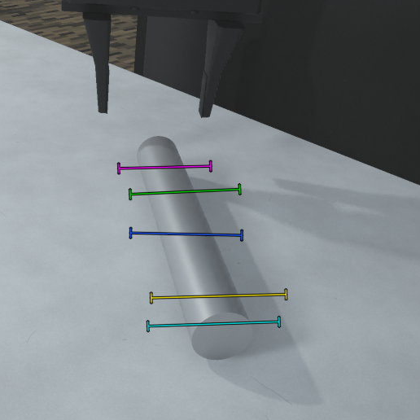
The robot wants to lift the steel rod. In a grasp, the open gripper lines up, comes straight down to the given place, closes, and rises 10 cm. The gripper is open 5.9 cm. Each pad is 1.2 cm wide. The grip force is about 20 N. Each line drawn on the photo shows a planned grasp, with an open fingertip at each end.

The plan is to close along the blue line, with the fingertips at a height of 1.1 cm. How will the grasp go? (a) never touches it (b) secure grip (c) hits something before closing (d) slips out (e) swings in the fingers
b
